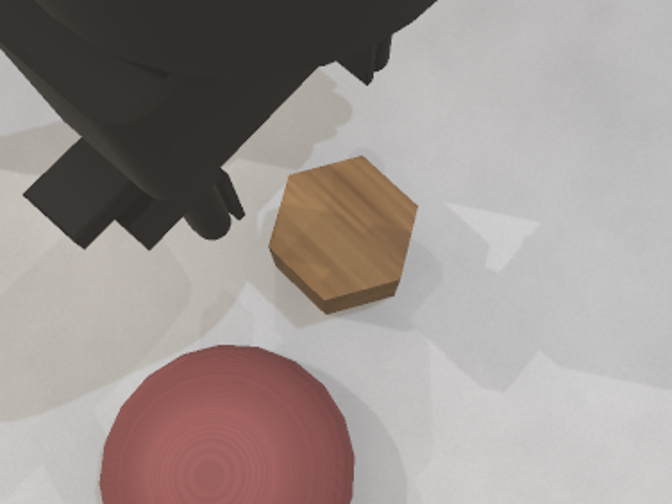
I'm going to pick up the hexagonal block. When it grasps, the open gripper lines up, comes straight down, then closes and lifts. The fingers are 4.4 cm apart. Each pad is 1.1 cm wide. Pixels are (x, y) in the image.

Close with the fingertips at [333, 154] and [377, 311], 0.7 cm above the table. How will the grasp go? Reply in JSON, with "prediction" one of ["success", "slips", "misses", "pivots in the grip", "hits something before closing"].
{"prediction": "success"}
